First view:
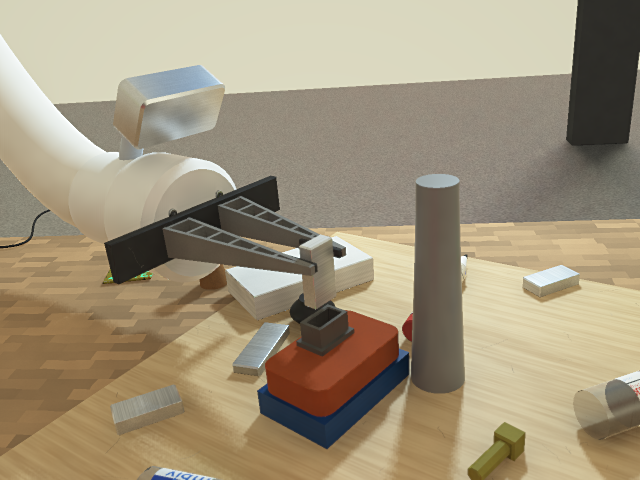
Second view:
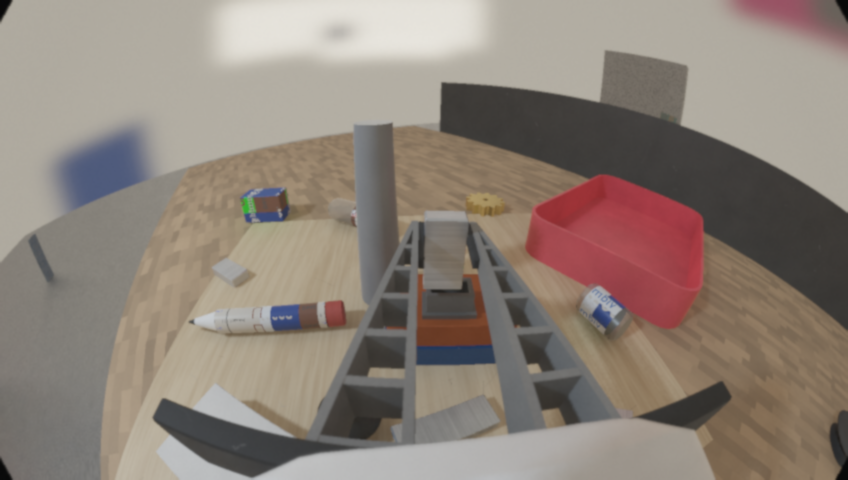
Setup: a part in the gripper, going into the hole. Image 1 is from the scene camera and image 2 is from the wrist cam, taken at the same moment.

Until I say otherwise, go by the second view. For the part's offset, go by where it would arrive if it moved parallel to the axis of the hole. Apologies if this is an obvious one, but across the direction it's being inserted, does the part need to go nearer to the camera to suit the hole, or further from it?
further
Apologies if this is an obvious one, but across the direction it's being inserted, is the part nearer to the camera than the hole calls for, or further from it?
nearer
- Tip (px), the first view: (320, 301)
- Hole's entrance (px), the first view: (323, 316)
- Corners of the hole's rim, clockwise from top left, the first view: (306, 321), (328, 307), (341, 311), (319, 327)
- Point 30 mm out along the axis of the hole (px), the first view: (319, 263)
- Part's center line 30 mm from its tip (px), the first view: (316, 247)
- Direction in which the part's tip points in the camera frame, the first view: [0.08, 0.91, 0.40]
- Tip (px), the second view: (441, 284)
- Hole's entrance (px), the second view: (449, 286)
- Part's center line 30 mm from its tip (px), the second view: (445, 223)
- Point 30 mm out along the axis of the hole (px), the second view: (454, 228)
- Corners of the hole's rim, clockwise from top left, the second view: (431, 280), (467, 280), (469, 292), (431, 292)
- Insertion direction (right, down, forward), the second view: [-0.02, 0.86, 0.51]
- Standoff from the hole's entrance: 5.1 mm
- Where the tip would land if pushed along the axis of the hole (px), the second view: (441, 293)
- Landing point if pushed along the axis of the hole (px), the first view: (321, 310)
